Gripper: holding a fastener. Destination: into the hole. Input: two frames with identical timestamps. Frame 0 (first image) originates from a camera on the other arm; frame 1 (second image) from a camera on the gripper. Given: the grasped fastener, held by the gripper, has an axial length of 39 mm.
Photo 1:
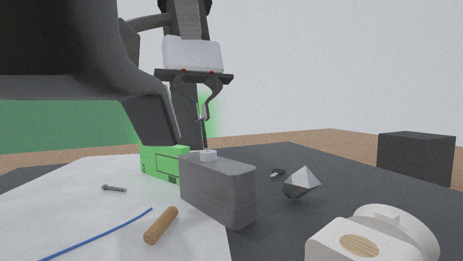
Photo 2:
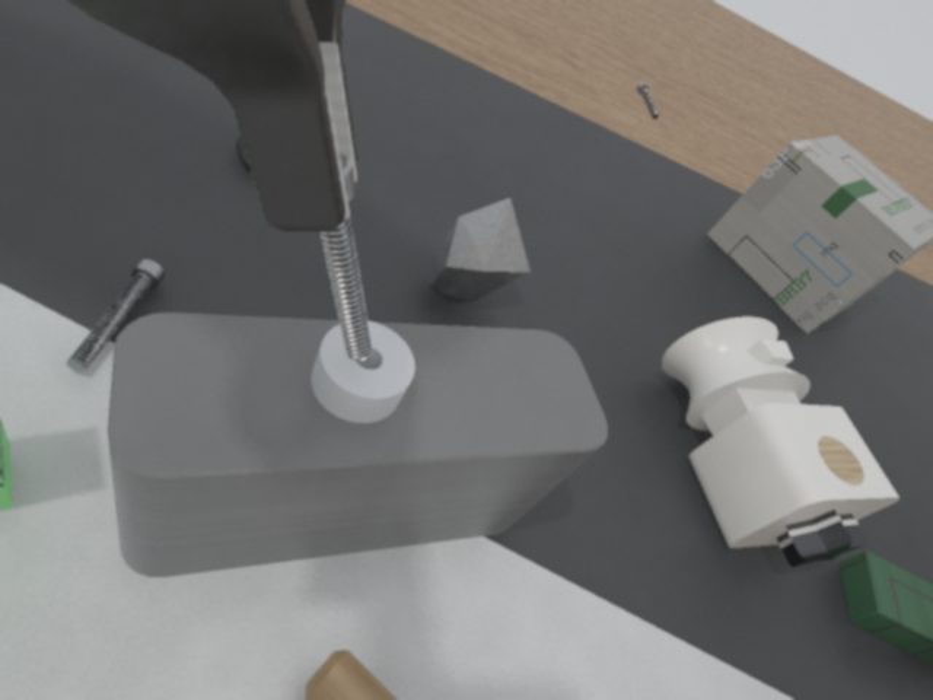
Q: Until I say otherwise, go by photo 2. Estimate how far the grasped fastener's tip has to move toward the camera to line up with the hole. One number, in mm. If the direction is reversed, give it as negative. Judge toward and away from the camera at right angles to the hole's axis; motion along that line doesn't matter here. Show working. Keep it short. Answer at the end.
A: Photo 2: tip at [359, 352], hole at [368, 357]
Photo 1: tip at [206, 148], hole at [208, 151]
Let g be the gap along the axis, d the offset away from photo 2's camera, and s the offset to the right in photo 2
s ≈ -2.0 mm
In photo 2 it looks 0.3 mm out along the axis: 0.64 g + 0.77 d + 0.01 s = 0.3
In photo 1 it looks 3.4 mm out along the axis: 0.97 g + 0.03 d - 0.22 s = 3.4
Solving: g = 3.1 mm, d = -2.2 mm
Final answer: -2.2
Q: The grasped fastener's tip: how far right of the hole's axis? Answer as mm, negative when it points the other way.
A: -2.0
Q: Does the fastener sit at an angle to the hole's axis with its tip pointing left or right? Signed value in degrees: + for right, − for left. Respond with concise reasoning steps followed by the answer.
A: Tip at [359, 352]
20 mm back along its center line: [344, 270]
If it were straight, that would be at [390, 280]
The difference has a component of 46.1 px left
At about 6.23 px/mm, that's 46.1 / 6.23 = 7.4 mm
Its rear end leans asin(7.4 / 20) = 22° that way, so its tip points right
Final answer: 22
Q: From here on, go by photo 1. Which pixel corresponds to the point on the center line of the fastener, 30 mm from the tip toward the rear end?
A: [202, 122]
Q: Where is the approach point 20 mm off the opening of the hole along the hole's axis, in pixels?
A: [207, 133]
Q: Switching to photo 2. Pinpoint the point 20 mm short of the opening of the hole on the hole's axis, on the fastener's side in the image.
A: [399, 289]
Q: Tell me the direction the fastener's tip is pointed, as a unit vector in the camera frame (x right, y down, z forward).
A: [0.00, 0.66, 0.75]
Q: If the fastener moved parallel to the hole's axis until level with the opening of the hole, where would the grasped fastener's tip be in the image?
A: [355, 361]
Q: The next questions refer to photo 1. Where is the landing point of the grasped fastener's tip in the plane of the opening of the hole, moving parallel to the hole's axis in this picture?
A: [206, 151]
